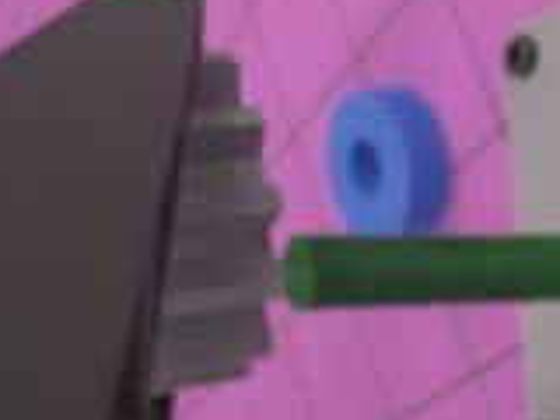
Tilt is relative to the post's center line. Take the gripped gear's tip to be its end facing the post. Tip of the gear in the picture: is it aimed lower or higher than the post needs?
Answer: higher

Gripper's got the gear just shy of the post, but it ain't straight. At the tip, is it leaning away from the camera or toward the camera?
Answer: Toward

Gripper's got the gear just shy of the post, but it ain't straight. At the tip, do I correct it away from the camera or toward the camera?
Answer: Away

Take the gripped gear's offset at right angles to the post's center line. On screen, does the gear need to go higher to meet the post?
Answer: No

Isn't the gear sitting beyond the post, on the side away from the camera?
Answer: No

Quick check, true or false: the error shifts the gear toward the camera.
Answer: True

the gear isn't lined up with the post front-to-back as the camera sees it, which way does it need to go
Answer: back, away from the camera
